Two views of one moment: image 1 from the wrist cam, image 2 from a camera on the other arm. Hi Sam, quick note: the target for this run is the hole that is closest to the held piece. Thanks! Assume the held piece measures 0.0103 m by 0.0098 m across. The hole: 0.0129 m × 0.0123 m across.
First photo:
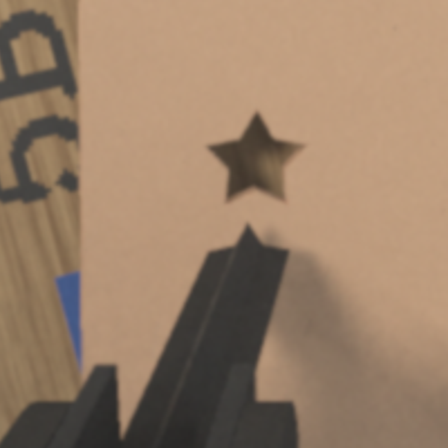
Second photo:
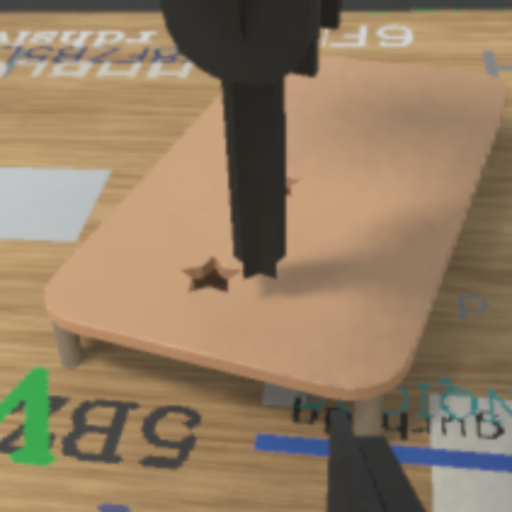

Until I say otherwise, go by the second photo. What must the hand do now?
Tilt the held piece's back end 13° to the far side, pivoting on its tip. Turn it 3° clockwise, as seen from its back end. Move the held piece 9.9 mm left and 6.1 mm to the far side. Then slide it straight in.
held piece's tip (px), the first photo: [249, 263]
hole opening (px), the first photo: [257, 162]
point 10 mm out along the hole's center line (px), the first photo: [264, 177]
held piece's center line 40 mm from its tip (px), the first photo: [200, 401]
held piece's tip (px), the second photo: [259, 262]
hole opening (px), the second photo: [210, 275]
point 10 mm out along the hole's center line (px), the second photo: [207, 235]
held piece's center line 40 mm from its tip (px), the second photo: [253, 100]
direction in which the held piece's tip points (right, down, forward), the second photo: [0.08, 0.67, 0.74]
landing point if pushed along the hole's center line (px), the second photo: [261, 290]
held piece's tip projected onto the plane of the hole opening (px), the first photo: [245, 249]
